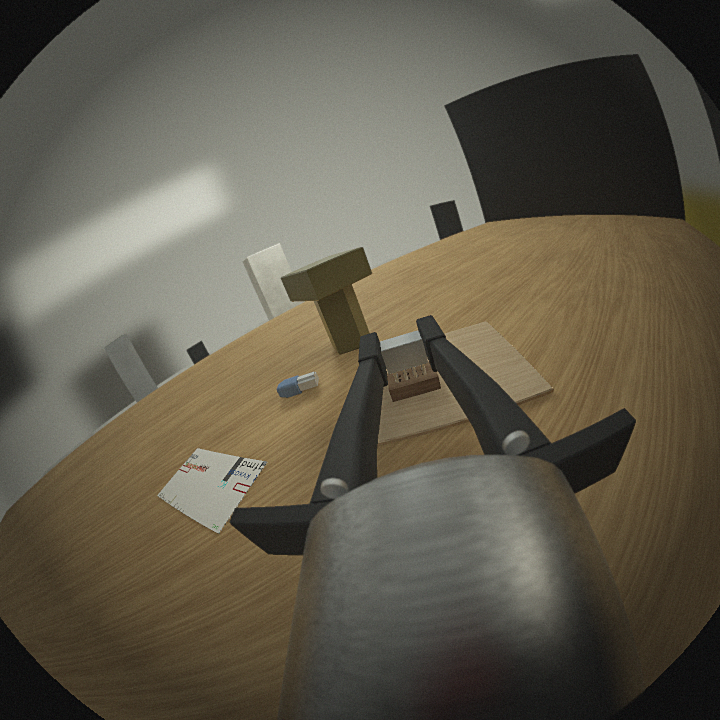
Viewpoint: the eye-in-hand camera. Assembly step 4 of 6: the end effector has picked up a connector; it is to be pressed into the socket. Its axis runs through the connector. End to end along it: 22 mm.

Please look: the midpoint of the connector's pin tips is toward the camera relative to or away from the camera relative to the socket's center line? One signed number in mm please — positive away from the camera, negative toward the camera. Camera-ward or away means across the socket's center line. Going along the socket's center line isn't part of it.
-12.3

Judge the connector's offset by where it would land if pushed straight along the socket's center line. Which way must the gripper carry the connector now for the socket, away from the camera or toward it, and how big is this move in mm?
Away from the camera, 12.3 mm.
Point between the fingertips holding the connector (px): [400, 339]
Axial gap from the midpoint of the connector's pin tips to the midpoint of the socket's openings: 7.5 mm
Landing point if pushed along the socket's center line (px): [413, 386]

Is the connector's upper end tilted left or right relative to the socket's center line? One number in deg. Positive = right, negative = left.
0
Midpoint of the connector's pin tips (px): [410, 375]
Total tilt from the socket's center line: 2 deg
